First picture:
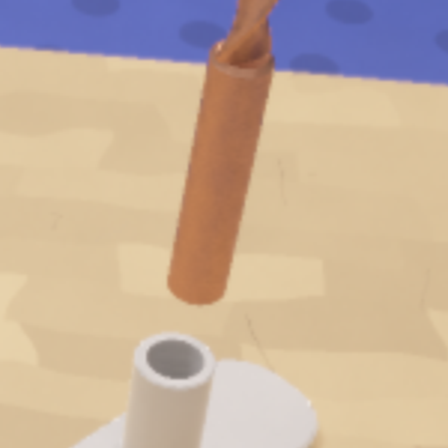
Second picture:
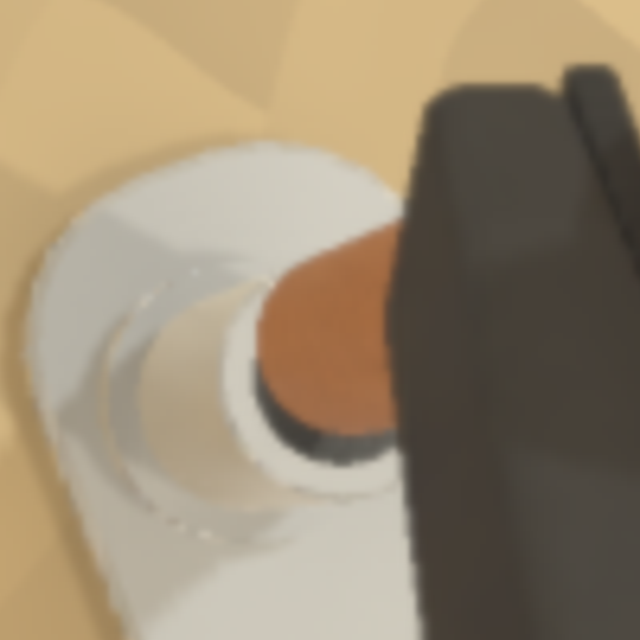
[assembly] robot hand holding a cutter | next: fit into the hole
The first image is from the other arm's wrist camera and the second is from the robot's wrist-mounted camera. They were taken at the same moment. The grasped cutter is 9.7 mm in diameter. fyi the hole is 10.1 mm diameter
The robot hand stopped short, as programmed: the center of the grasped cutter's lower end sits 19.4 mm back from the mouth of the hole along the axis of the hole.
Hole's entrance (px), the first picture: (175, 359)
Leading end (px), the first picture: (195, 289)
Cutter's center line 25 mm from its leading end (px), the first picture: (220, 168)
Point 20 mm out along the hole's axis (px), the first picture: (189, 269)
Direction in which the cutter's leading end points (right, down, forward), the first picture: [-0.09, 0.70, 0.71]
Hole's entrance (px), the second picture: (339, 378)
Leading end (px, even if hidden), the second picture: (344, 343)
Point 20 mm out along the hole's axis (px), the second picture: (423, 358)
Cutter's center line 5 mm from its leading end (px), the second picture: (362, 337)
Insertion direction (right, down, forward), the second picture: [0.01, 0.16, 0.99]
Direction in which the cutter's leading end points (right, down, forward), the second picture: [0.04, 0.15, 0.99]
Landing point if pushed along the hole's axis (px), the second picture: (269, 364)
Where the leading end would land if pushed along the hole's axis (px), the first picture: (181, 375)

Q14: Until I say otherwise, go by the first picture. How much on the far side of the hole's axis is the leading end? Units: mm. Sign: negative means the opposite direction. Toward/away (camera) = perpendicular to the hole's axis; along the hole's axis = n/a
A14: -3.8

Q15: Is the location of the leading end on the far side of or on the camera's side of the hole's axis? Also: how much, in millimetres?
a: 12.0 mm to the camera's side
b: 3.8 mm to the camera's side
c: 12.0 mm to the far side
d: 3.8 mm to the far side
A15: b

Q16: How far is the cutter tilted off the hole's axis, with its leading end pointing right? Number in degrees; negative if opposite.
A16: -1

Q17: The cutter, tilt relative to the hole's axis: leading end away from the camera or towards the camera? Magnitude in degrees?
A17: 2 degrees away

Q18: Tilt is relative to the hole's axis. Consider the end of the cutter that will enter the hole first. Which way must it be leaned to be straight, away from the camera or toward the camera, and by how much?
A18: Toward the camera, 2°

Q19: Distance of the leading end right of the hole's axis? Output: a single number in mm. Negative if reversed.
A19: 1.5

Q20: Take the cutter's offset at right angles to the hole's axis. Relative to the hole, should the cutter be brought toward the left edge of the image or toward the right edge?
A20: It should be brought toward the left edge.

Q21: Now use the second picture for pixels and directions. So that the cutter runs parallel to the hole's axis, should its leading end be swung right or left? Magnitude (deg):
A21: 2 degrees left
